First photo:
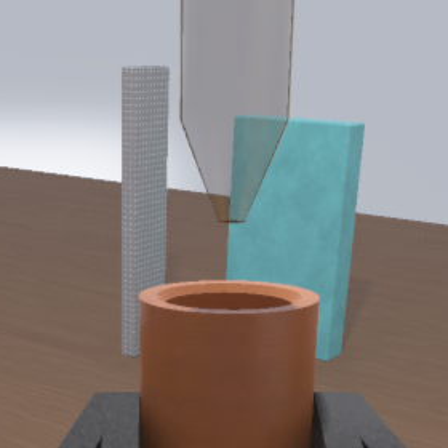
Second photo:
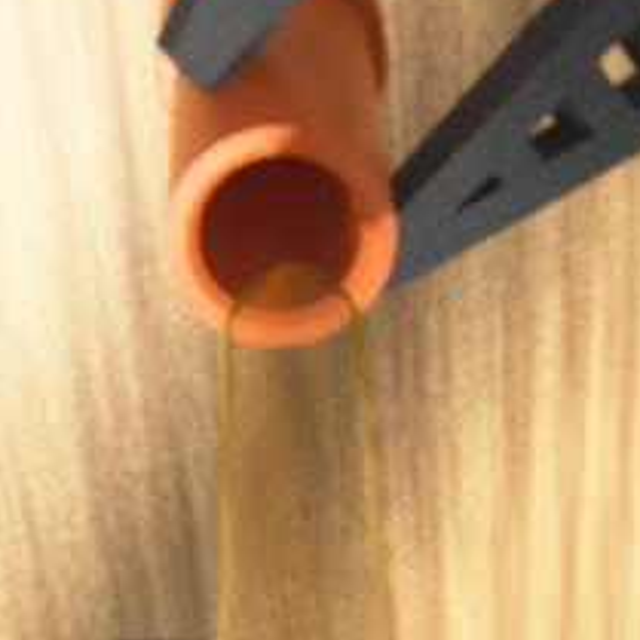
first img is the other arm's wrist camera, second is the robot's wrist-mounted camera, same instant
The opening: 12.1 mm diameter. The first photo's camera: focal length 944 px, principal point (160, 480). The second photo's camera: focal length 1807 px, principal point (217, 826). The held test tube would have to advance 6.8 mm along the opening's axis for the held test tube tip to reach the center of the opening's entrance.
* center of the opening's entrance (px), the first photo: (228, 295)
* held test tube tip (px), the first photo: (231, 221)
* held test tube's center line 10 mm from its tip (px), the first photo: (234, 101)
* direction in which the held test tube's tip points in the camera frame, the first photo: [0.00, 0.93, 0.36]
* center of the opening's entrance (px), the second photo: (279, 240)
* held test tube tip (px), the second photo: (290, 277)
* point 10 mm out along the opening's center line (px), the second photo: (282, 307)
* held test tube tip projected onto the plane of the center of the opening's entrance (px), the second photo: (288, 233)
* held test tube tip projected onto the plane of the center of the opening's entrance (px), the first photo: (229, 297)
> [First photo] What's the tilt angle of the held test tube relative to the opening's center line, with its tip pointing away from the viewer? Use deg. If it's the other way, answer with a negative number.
0
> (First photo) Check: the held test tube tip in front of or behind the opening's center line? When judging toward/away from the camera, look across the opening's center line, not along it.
in front
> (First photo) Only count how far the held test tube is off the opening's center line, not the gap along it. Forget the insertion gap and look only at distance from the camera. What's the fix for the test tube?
Move it away from the camera.
